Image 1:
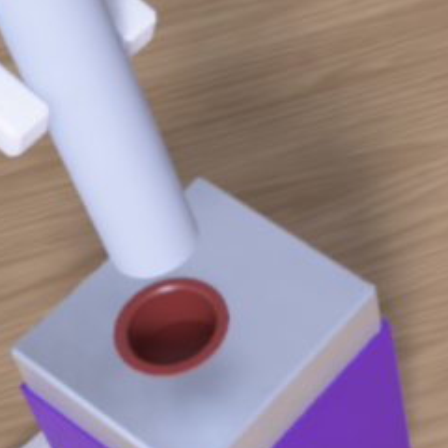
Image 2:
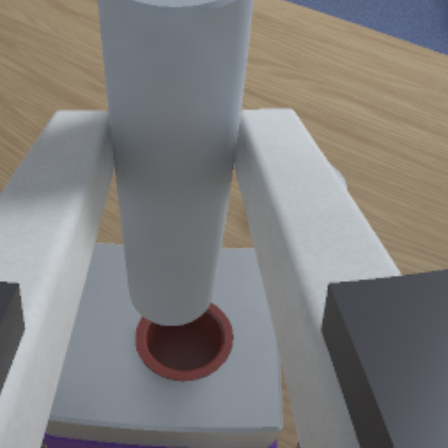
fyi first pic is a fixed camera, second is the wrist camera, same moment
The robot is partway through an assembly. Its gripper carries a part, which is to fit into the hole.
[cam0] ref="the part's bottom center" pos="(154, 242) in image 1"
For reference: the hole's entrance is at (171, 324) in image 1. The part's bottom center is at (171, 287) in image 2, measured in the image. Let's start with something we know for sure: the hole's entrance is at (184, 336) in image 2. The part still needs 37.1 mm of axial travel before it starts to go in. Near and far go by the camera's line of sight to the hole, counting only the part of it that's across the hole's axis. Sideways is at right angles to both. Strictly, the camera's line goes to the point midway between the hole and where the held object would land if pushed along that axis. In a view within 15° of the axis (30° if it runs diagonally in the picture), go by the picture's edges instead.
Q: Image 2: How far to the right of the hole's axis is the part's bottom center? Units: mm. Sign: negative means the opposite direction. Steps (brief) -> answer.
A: Bottom at (171, 287), hole at (184, 336)
Gap along the axis ≈ 37.1 mm
Pushed straight in, it lands at (171, 339)
Its miss has a component of 13.1 px left
Scale that way ≈ 2.84 px/mm
Offset = 13.1 / 2.84 = 4.6 mm
=> -4.6
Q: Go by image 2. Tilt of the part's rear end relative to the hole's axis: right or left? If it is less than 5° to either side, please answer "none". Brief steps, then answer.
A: Bottom at (171, 287)
50 mm back along its center line: (173, 196)
If it were straight, that would be at (171, 180)
The difference has a component of 2.3 px right
At about 4.23 px/mm, that's 2.3 / 4.23 = 0.5 mm
Its rear end leans asin(0.5 / 50) = 1° that way, so its bottom points left
=> none
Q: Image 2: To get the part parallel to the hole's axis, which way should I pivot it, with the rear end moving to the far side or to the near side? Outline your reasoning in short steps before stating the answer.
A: Bottom at (171, 287)
50 mm back along its center line: (173, 196)
If it were straight, that would be at (171, 180)
The difference has a component of 15.1 px to the near side
At about 3.14 px/mm, that's 15.1 / 3.14 = 4.8 mm
Its rear end leans asin(4.8 / 50) = 6° that way, so its bottom points to the far side
=> Far side
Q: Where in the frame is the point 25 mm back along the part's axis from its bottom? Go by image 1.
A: (130, 187)
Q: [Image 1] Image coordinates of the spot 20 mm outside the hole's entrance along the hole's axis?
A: (158, 288)
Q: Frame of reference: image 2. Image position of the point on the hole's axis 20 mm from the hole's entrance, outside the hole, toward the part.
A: (185, 310)
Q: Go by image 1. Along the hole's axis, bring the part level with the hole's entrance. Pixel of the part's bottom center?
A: (178, 311)
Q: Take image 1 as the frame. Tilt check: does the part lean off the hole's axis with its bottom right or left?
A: Right
